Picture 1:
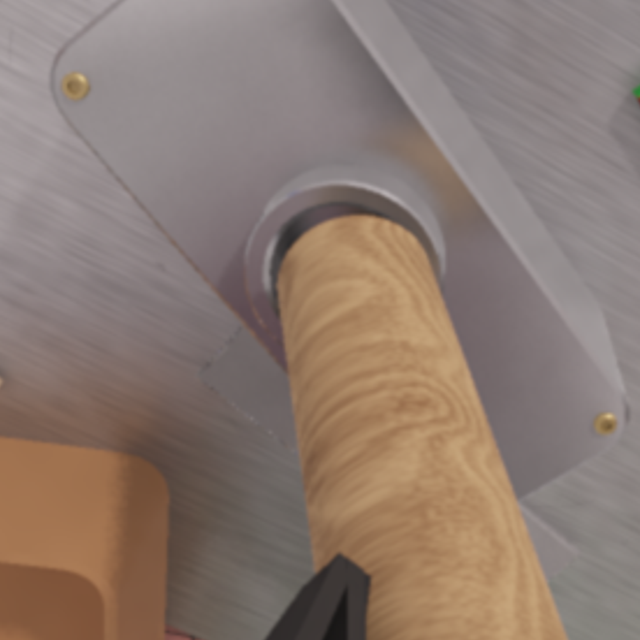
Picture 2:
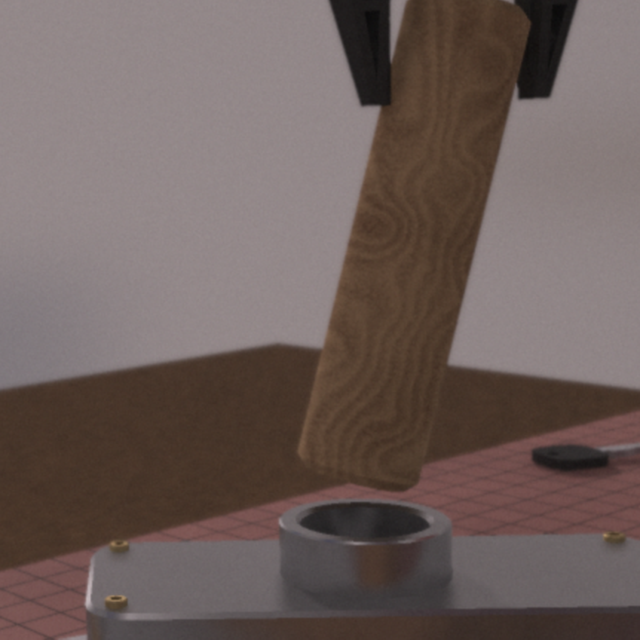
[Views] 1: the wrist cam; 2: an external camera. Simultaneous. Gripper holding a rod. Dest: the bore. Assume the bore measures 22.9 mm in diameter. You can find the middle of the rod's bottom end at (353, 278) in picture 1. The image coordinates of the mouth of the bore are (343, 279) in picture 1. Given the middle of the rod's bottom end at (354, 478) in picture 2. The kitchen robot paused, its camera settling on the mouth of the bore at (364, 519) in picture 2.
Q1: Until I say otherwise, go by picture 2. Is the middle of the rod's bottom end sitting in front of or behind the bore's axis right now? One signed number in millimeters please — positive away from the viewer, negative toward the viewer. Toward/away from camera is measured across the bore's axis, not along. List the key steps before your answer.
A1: Picture 2: tip at (354, 478), bore at (364, 519)
Picture 1: tip at (353, 278), bore at (343, 279)
Let g be the gap along the axis, d the offset away from picture 2's camera, and s the offset to the right in picture 2
s ≈ -1.5 mm
In picture 2 it looks 7.4 mm out along the axis: 0.97 g + 0.26 d = 7.4
In picture 1 it looks -0.7 mm out along the axis: 0.37 g - 0.66 d + 0.65 s = -0.7
Solving: g = 6.7 mm, d = 3.4 mm
Answer: 3.4

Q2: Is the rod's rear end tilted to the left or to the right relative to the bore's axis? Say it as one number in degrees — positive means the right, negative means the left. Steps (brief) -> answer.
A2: Tip at (354, 478)
50 mm back along its center line: (419, 212)
If it were straight, that would be at (349, 205)
The difference has a component of 70.5 px to the right
At about 5.7 px/mm, that's 70.5 / 5.7 = 12.4 mm
Its rear end leans asin(12.4 / 50) = 14° that way, so its tip points to the left
Answer: 14

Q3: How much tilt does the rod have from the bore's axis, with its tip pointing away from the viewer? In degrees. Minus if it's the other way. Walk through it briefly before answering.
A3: If it were straight, the rod would be seen about 76° from end-on
It's seen about 83° from end-on
Its rear end leans 83 - 76 = 7° away from the viewer, so its tip points toward the viewer
Answer: -7

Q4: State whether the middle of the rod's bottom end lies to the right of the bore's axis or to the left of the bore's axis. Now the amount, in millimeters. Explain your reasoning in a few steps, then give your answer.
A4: Tip at (354, 478), bore at (364, 519)
Gap along the axis ≈ 6.8 mm
Pushed straight in, it lands at (355, 514)
Its miss has a component of 8.4 px to the left
Scale that way ≈ 5.62 px/mm
Offset = 8.4 / 5.62 = 1.5 mm
Answer: left, 1.5 mm

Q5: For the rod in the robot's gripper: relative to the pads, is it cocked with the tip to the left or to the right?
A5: left
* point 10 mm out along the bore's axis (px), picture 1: (336, 304)
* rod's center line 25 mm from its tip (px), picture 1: (378, 377)
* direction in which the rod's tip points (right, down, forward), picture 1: [-0.21, -0.58, 0.79]
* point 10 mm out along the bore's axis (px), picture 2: (363, 465)
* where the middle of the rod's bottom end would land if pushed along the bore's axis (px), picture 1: (357, 261)

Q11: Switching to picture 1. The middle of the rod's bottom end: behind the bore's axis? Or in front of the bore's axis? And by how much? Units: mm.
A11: in front, 3.4 mm

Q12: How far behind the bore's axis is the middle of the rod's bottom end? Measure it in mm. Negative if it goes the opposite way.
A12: -3.4
